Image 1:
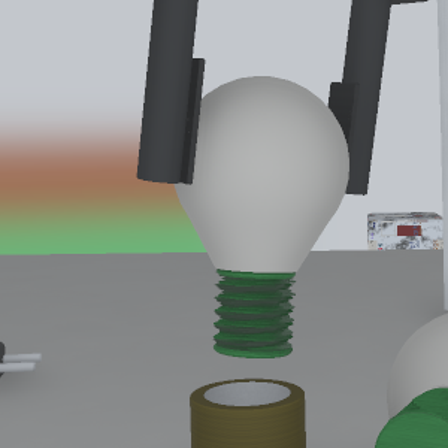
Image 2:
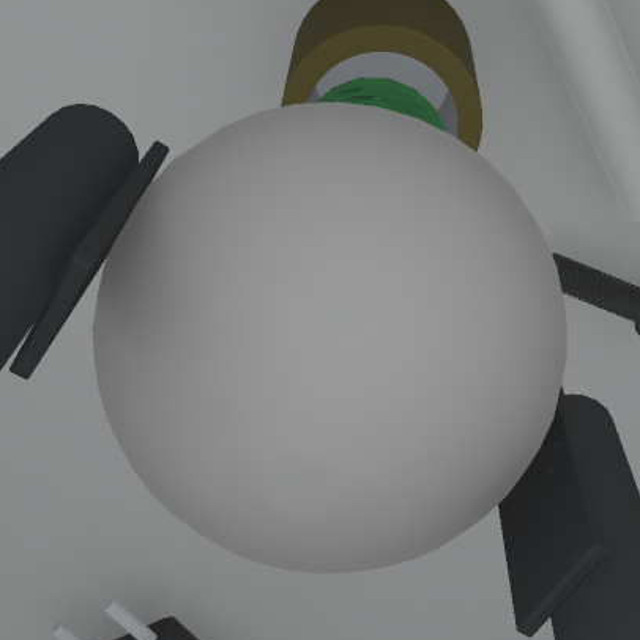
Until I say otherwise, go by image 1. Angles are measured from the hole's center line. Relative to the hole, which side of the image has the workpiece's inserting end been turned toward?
Left
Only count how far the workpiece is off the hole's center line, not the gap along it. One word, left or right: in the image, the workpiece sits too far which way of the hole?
right
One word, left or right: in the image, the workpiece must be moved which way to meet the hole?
left
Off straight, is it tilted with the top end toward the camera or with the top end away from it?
Top away
